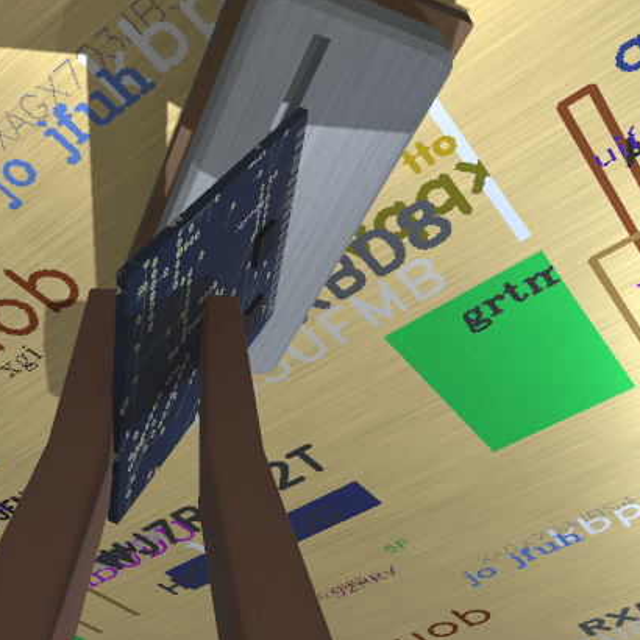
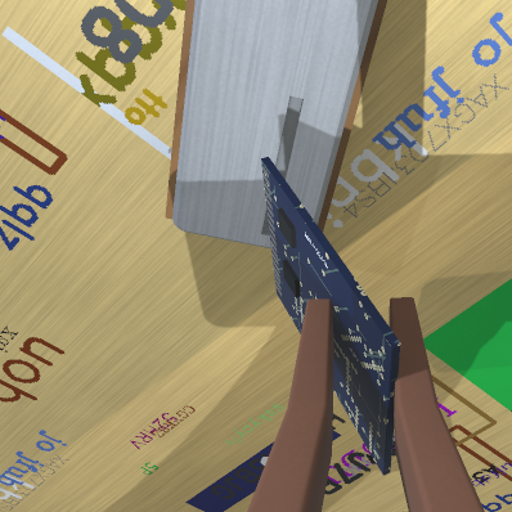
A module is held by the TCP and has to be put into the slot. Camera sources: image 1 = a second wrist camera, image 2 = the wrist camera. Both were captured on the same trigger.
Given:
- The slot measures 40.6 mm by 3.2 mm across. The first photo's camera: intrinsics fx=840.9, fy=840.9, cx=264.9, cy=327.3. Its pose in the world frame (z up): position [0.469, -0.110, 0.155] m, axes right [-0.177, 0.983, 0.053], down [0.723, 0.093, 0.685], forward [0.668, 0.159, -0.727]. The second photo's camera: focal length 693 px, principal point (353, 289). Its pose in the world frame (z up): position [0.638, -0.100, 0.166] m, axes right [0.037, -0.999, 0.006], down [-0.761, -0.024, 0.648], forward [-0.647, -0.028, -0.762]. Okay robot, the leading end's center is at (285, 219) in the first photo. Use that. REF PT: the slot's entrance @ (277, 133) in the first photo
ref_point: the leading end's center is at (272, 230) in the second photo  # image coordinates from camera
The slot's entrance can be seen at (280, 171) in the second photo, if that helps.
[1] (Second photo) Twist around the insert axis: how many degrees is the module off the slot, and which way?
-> 15.6°, counterclockwise

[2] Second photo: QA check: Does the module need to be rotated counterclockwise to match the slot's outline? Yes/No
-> No

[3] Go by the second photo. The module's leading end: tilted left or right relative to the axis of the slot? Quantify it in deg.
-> left, 26.9°

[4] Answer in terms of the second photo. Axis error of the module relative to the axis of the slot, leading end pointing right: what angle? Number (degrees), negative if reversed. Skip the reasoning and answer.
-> -26.9

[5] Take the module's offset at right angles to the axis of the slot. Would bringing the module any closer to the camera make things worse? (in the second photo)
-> Yes

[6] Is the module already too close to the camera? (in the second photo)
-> Yes

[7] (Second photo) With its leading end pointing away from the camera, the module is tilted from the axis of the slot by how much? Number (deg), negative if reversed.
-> -0.3

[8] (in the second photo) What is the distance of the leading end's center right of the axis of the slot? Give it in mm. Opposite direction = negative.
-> 0.0

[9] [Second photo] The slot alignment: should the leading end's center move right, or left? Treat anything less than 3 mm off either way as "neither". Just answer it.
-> neither
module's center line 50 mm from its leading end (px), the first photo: (135, 392)
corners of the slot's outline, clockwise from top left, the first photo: (314, 33), (331, 39), (245, 218), (230, 214)
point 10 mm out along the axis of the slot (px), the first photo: (280, 162)
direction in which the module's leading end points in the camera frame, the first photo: [0.38, -0.52, 0.77]
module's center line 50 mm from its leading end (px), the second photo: (379, 398)
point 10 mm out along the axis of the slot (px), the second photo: (277, 193)
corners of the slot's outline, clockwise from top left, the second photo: (289, 95), (303, 99), (272, 236), (261, 234)
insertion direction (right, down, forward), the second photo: [-0.01, -0.65, 0.76]
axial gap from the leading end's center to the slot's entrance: 26.3 mm
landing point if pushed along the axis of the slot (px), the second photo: (281, 169)
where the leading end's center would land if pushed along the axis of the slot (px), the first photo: (275, 136)
